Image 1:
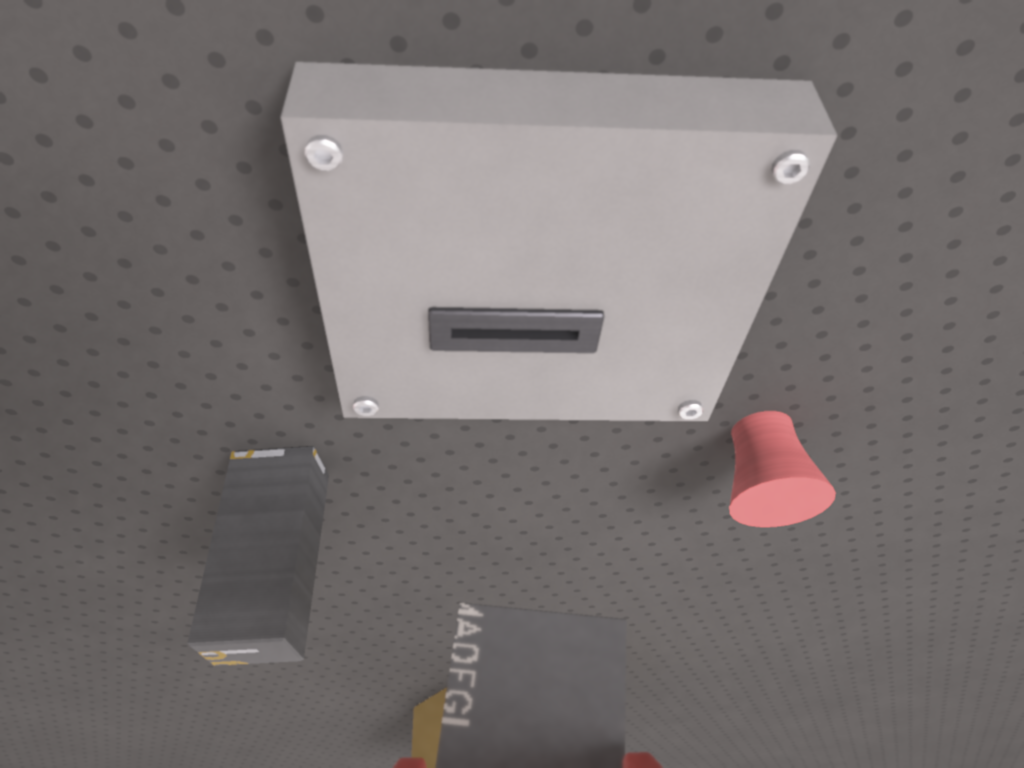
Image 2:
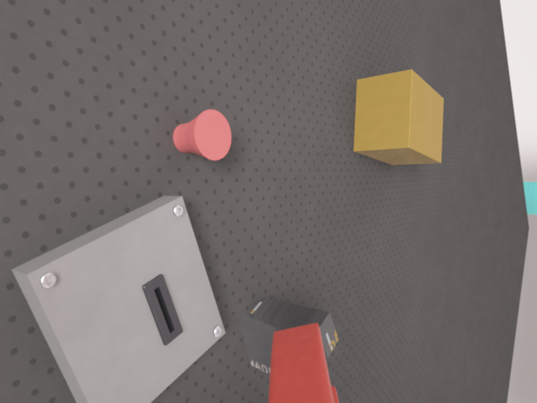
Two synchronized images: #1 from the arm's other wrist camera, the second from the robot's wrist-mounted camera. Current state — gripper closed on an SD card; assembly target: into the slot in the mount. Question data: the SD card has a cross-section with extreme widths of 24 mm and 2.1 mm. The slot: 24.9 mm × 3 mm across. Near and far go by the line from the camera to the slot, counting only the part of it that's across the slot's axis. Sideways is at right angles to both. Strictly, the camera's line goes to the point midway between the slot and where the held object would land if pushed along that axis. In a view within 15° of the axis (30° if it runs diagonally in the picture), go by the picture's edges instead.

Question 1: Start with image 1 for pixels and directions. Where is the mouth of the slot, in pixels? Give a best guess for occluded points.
x=515, y=334
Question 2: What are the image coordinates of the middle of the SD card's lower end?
x=542, y=612
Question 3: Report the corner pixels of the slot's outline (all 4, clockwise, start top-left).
x=451, y=328, x=579, y=330, x=578, y=340, x=451, y=338
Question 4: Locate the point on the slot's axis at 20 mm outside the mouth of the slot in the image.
x=518, y=419
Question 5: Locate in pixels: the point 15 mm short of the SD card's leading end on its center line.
x=533, y=722
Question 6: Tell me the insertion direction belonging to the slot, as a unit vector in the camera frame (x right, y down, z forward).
[-0.03, -0.79, 0.61]
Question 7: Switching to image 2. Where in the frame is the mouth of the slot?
x=164, y=310
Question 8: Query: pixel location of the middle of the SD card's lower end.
x=246, y=340
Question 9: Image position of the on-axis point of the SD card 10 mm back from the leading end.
x=267, y=349
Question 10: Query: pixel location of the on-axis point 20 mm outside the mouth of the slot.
x=192, y=318
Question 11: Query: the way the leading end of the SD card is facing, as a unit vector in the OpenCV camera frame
[-0.80, -0.14, 0.58]
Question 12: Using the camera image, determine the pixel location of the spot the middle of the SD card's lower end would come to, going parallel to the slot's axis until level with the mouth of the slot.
x=156, y=311
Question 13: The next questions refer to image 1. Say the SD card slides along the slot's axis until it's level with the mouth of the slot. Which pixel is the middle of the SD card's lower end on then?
x=527, y=320
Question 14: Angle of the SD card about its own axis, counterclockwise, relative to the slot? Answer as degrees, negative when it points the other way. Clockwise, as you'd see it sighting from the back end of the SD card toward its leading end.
3
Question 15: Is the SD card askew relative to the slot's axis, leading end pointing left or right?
Right
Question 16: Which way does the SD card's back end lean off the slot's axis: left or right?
Left
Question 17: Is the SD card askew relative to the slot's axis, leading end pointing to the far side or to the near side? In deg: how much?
1 degree to the far side
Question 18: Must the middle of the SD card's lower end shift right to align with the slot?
No
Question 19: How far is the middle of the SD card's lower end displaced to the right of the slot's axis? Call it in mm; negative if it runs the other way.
2.4
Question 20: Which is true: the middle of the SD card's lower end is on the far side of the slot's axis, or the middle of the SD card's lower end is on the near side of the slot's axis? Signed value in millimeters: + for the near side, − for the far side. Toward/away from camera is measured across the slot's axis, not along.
4.0
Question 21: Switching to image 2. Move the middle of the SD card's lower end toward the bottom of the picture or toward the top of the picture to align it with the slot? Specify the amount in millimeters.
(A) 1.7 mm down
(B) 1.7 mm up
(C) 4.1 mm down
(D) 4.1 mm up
B
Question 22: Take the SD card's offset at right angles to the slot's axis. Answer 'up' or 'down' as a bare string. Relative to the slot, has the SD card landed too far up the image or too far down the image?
down
